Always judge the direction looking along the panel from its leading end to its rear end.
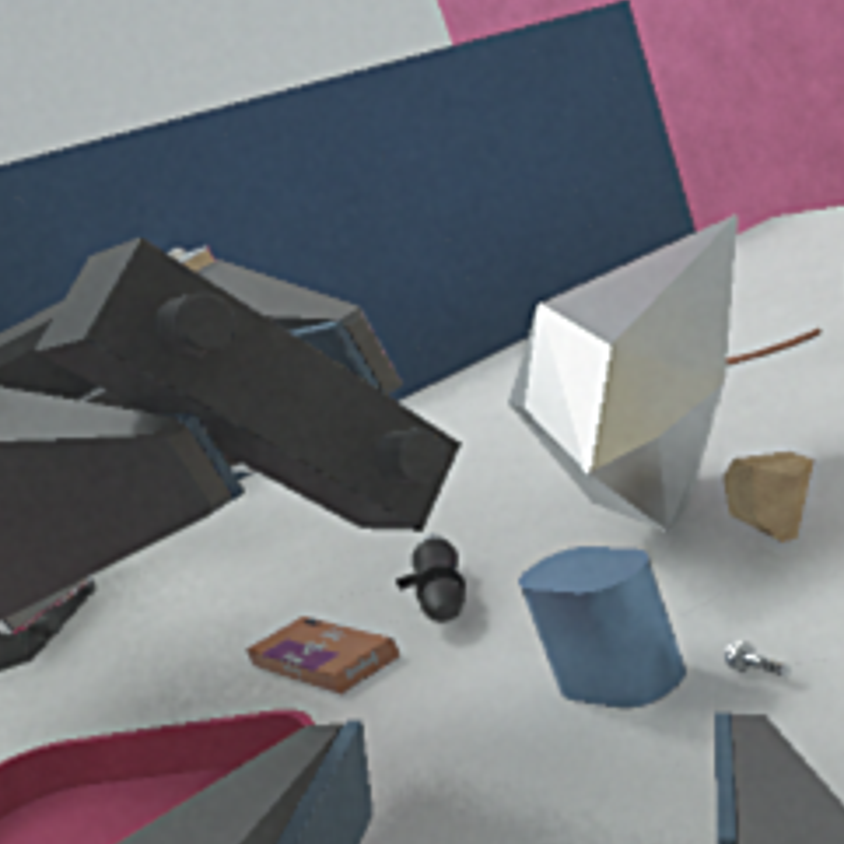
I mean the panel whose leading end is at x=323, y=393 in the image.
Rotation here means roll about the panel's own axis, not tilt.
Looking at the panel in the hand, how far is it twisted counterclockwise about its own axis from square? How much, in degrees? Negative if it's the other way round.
29
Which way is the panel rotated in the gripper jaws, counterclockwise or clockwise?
counterclockwise
